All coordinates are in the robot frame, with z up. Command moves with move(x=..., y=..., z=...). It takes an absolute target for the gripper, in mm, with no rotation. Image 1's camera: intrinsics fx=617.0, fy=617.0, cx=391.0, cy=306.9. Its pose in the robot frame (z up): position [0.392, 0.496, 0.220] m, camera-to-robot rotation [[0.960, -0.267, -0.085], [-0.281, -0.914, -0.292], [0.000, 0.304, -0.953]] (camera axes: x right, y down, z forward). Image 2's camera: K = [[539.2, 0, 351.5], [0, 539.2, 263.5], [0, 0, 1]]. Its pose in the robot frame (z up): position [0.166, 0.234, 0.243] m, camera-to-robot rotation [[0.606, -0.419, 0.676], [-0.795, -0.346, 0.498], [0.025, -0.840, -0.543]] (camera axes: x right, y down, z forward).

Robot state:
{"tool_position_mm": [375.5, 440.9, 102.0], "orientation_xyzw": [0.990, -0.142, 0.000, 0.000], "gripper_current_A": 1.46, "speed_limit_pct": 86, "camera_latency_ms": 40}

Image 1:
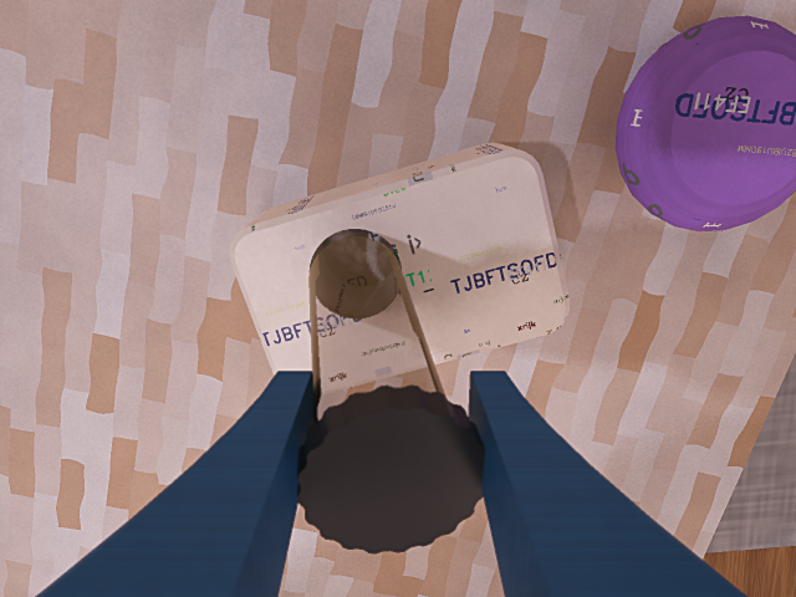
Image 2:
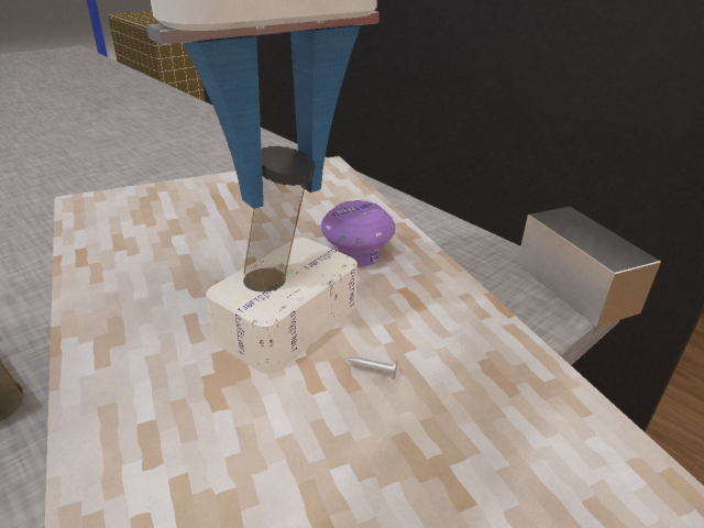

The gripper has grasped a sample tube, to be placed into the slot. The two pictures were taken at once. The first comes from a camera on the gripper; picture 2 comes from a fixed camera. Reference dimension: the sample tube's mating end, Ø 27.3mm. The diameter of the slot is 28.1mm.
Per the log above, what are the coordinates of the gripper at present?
[375.5, 440.9, 102.0]
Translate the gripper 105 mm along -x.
move(x=270.5, y=440.9, z=102.0)
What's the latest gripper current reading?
1.46 A
